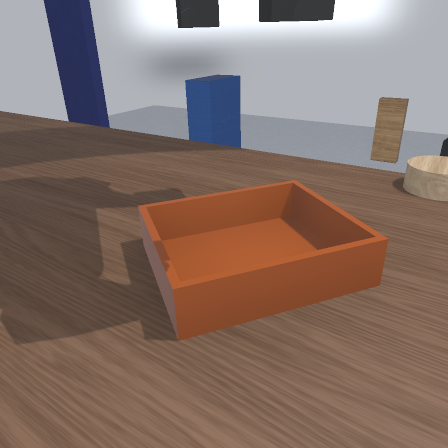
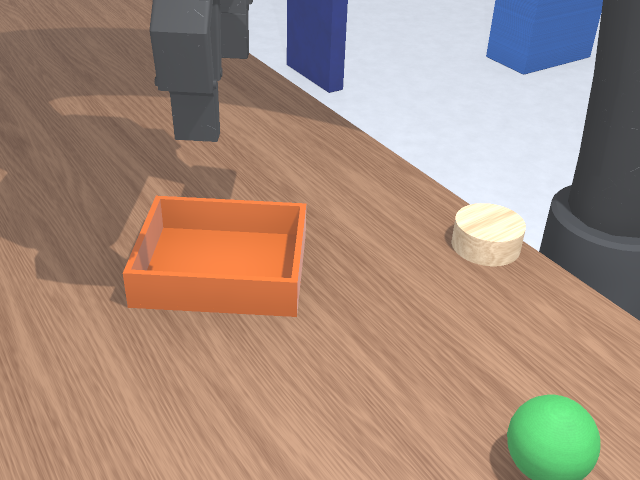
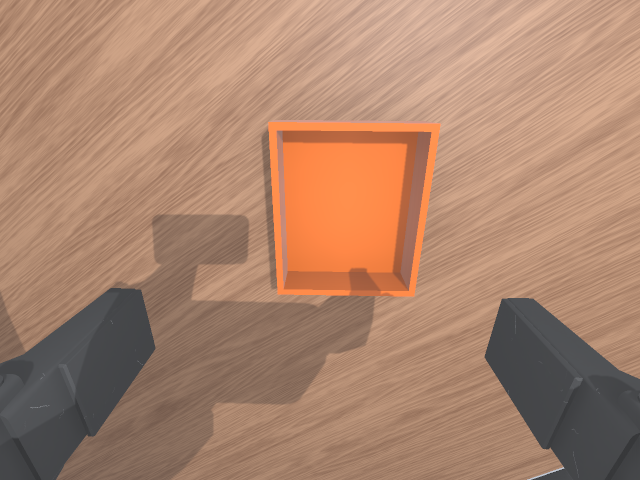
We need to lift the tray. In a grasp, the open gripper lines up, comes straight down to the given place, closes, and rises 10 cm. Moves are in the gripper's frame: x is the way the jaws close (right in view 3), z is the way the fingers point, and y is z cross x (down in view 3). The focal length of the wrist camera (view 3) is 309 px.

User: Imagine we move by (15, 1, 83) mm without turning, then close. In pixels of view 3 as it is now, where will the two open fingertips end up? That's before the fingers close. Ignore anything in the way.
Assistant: (254, 226) and (444, 231)

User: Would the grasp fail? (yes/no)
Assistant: yes
